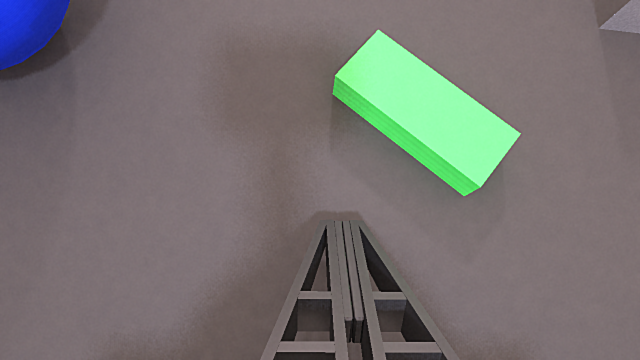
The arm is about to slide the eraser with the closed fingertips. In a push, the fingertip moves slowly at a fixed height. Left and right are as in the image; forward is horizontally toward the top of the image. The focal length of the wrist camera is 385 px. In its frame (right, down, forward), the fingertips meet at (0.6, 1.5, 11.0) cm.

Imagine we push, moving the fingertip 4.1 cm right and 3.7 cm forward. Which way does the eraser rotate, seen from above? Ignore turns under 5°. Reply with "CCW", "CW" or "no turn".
CCW
